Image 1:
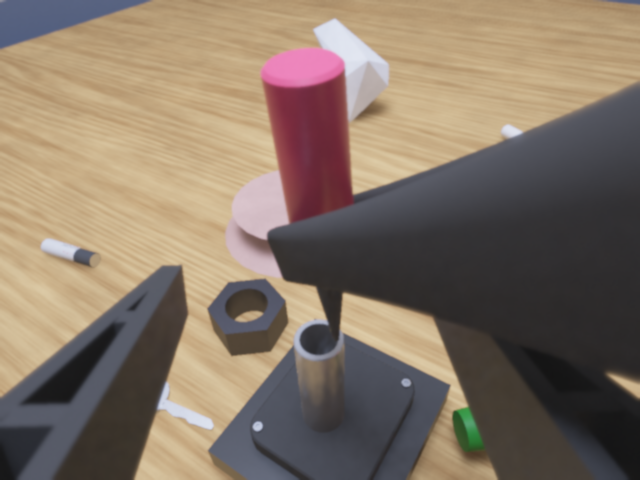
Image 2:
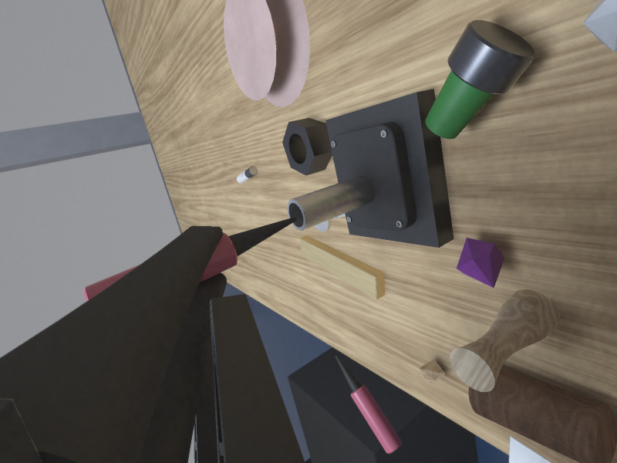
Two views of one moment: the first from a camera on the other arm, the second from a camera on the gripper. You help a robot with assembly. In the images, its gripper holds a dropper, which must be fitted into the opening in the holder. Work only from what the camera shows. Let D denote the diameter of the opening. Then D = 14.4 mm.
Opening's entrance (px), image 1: (318, 338)
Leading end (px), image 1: (336, 338)
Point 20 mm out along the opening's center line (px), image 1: (316, 302)
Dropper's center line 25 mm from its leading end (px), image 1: (330, 292)
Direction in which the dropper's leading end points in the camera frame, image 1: [0.10, 0.73, 0.68]
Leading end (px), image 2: (295, 218)
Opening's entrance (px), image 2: (295, 215)
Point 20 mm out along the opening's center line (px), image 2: (264, 226)
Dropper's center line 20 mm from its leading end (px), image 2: (262, 233)
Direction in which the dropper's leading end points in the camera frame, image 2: [0.80, -0.37, 0.46]
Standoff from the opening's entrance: 5.2 mm
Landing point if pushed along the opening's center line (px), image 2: (303, 215)
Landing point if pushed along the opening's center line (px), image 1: (336, 347)

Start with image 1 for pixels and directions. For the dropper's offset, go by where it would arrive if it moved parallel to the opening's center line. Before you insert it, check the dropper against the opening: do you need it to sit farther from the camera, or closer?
Farther

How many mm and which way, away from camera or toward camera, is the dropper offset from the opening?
4.2 mm toward the camera.

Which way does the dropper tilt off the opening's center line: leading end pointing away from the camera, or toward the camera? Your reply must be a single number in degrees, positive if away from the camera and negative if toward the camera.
2

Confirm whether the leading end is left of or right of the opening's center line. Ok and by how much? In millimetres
Right, 6.3 mm

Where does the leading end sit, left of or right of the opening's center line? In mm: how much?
Right, 6.3 mm

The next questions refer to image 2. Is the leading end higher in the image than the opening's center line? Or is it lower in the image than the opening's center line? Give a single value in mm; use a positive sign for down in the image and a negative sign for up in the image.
1.7

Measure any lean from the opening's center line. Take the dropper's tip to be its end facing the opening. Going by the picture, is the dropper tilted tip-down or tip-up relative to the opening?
tip-up

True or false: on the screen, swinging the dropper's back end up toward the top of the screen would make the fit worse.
False
